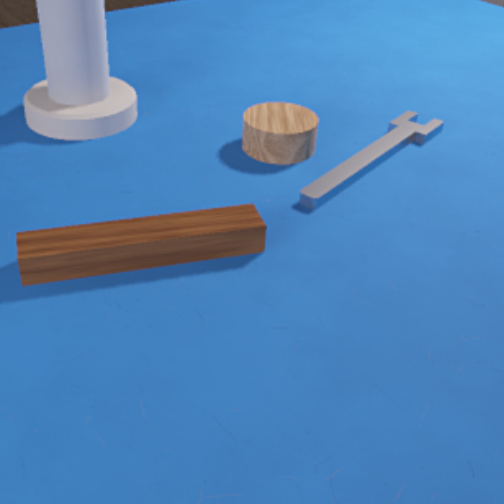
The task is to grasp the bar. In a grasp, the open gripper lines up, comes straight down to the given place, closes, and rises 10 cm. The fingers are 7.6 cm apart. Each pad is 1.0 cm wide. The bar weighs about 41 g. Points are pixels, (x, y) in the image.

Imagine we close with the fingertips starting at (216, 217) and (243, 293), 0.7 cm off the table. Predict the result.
It's held firmly, and lifts cleanly.
